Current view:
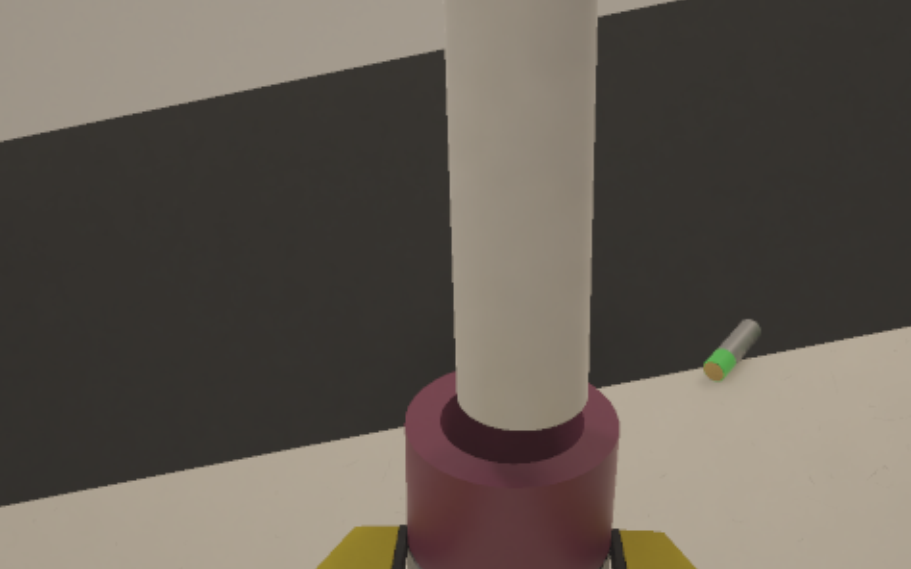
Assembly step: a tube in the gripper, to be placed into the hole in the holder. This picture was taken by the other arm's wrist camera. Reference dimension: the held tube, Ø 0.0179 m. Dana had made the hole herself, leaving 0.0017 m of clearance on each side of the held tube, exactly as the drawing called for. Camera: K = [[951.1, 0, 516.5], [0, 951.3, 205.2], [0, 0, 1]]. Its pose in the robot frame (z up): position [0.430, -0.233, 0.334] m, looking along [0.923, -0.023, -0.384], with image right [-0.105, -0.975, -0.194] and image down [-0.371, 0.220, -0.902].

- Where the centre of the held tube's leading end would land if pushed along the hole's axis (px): (520, 447)
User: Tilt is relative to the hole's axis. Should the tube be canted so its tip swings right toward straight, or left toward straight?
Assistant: Left
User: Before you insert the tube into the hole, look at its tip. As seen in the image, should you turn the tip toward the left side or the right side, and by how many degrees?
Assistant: The left side, 2 degrees
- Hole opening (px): (512, 418)
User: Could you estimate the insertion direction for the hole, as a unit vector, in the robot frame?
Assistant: [0.00, 0.22, -0.98]
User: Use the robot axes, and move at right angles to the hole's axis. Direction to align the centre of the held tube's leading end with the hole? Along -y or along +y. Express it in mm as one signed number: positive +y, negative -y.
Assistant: 0
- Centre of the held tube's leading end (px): (522, 392)
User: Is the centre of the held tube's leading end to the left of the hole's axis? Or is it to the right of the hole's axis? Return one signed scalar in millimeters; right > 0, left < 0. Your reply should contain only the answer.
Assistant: 1
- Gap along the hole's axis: 9 mm
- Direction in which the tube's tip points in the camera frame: [0.01, 0.93, 0.37]
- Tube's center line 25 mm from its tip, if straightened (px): (528, 223)
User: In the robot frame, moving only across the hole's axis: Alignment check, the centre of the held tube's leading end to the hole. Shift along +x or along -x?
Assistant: +x
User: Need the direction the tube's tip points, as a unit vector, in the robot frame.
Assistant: [0.00, 0.19, -0.98]
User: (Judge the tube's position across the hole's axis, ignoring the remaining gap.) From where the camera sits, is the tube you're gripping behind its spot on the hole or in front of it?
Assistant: In front
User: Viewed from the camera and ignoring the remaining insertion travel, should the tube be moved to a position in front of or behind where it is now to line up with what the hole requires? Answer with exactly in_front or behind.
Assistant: behind
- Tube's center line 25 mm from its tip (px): (521, 223)
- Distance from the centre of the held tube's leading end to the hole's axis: 7 mm
